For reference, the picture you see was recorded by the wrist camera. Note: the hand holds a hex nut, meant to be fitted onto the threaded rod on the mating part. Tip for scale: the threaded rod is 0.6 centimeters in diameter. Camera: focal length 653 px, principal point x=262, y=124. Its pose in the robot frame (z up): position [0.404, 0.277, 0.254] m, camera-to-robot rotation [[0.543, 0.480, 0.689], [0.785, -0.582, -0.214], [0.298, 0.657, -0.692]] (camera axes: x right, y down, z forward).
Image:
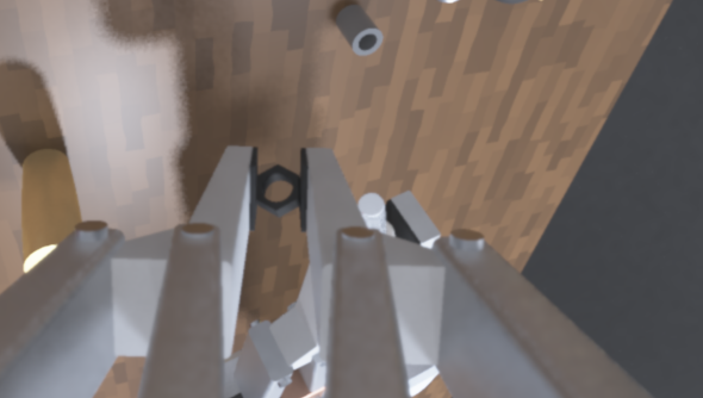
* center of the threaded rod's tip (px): x=371, y=204
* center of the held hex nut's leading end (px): x=280, y=194
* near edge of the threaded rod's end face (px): x=374, y=216
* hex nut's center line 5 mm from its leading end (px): x=277, y=187
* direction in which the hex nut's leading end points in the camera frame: [0.16, 0.44, 0.88]
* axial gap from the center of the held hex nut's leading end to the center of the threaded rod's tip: 3.6 mm
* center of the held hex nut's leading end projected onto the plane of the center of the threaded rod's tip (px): x=282, y=200
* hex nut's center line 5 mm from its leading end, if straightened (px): x=276, y=186
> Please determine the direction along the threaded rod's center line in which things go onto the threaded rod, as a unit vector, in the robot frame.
[0.92, -0.31, -0.22]
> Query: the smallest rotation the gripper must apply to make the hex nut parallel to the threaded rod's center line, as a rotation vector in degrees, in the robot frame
[-1, -3, 1]
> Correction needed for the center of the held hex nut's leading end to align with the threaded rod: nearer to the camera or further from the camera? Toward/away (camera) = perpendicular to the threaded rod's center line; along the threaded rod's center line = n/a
nearer
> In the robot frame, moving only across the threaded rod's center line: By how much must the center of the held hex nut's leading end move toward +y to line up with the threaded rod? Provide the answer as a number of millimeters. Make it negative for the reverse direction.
+16.5
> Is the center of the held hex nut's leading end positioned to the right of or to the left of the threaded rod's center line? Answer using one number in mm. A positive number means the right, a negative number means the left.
-19.4
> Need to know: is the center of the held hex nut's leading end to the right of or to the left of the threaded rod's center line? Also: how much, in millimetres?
19.4 mm left
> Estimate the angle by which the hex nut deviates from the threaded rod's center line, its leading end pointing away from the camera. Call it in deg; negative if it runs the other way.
+2.8
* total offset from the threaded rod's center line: 20.5 mm
